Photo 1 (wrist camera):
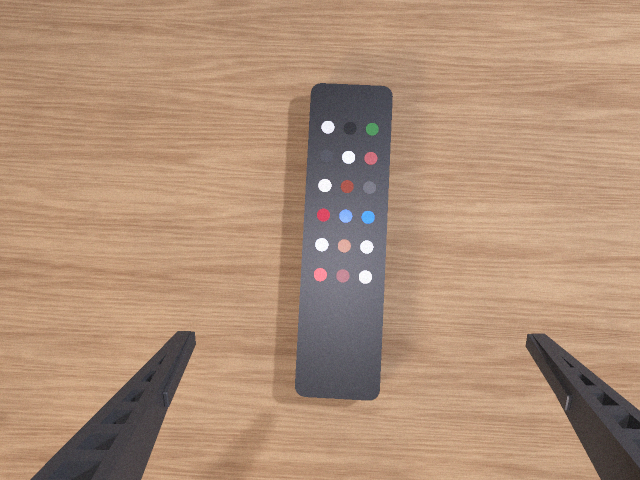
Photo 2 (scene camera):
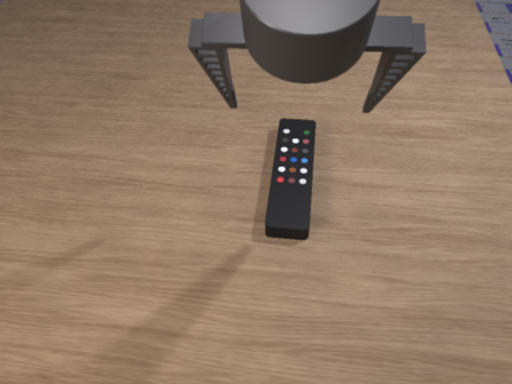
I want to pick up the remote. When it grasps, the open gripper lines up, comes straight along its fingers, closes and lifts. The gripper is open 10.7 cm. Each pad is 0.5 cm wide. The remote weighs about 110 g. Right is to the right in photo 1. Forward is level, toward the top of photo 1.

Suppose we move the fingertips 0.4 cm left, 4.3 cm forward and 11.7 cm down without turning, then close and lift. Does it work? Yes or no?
Yes

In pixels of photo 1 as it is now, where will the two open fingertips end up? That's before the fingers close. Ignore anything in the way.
(241, 235) and (438, 235)
